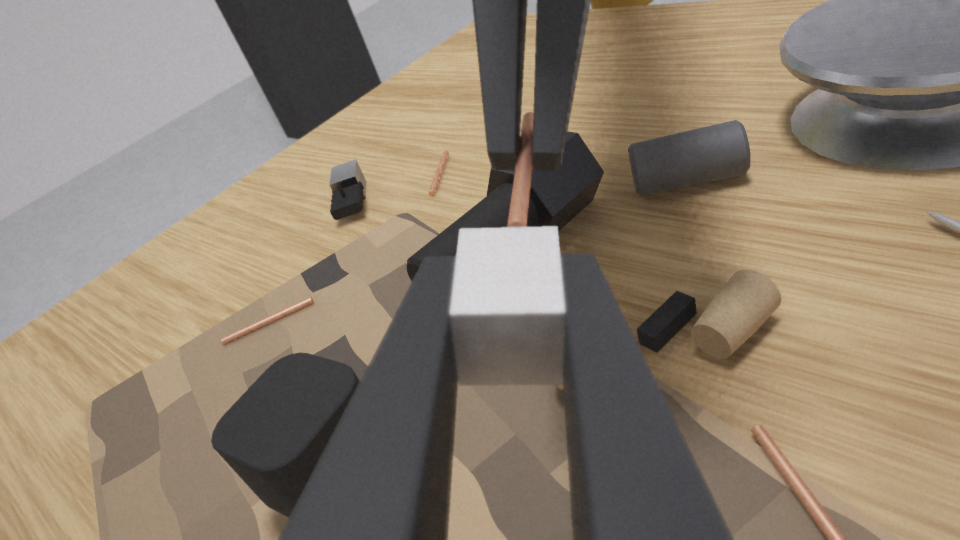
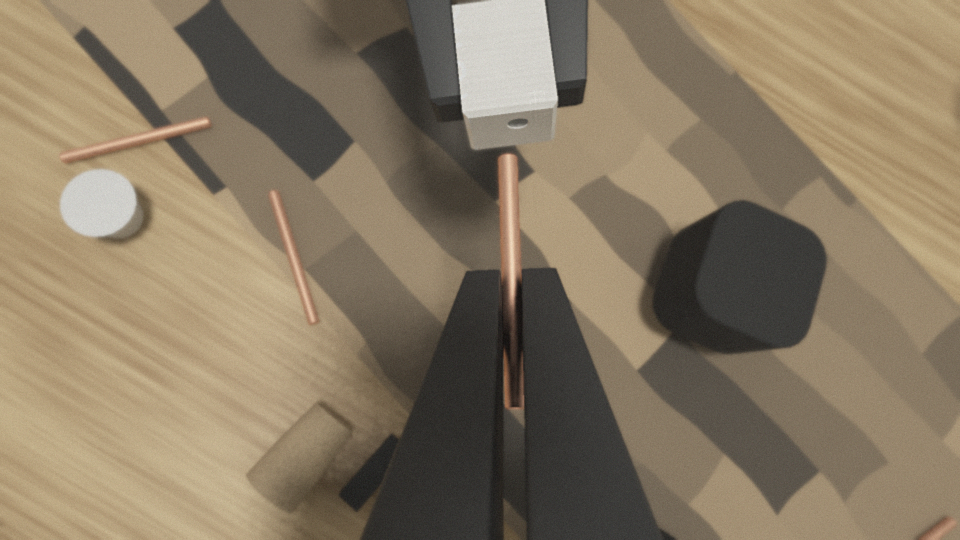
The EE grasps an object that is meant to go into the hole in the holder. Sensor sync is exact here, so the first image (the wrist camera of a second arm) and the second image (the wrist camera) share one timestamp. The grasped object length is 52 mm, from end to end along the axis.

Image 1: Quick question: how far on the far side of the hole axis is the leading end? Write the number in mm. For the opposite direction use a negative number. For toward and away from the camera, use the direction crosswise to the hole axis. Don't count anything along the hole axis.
-0.5
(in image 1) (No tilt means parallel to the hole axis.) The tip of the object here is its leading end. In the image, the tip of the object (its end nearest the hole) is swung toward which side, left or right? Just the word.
left
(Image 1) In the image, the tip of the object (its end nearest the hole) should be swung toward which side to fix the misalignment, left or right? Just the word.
right
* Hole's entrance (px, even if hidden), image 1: (502, 250)
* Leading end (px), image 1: (516, 227)
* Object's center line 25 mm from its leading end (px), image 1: (524, 167)
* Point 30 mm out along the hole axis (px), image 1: (504, 174)
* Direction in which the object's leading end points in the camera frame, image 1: [-0.12, 0.64, -0.76]
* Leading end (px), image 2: (507, 156)
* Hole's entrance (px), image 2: (518, 123)
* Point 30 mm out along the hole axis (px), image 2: (534, 260)
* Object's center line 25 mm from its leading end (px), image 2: (511, 272)
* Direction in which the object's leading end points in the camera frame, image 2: [-0.02, -0.98, 0.20]
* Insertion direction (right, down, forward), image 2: [-0.10, -0.97, 0.21]
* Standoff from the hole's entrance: 7.3 mm
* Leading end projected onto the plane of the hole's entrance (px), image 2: (504, 124)
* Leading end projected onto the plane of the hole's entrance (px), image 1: (516, 248)
